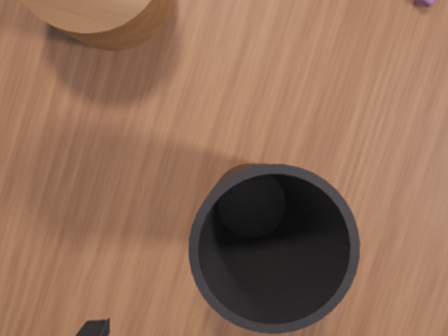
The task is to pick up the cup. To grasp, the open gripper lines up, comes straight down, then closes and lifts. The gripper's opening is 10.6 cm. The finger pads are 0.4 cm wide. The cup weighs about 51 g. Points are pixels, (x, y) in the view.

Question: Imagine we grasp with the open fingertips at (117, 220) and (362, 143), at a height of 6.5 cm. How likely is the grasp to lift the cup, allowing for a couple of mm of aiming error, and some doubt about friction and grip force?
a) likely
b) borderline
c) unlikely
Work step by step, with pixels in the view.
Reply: Way in: clear.
The fingers overlap it by 3.0 cm from their tips.
They only catch its edge, so the first finger pushes it aside.
Answer: c
